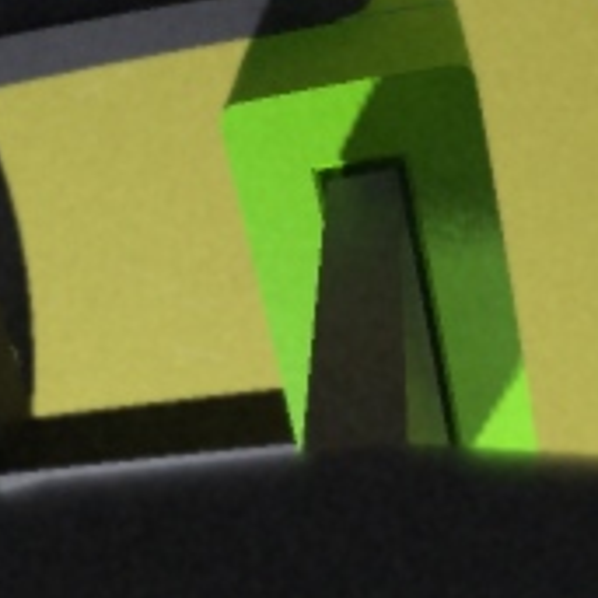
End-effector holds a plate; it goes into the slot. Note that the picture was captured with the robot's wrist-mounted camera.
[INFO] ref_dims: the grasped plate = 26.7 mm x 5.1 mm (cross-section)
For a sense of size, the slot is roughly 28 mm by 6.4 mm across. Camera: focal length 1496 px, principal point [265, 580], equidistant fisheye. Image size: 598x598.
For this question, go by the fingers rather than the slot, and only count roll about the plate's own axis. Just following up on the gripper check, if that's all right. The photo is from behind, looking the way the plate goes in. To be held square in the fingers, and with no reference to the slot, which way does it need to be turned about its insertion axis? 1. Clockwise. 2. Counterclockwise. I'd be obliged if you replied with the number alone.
1
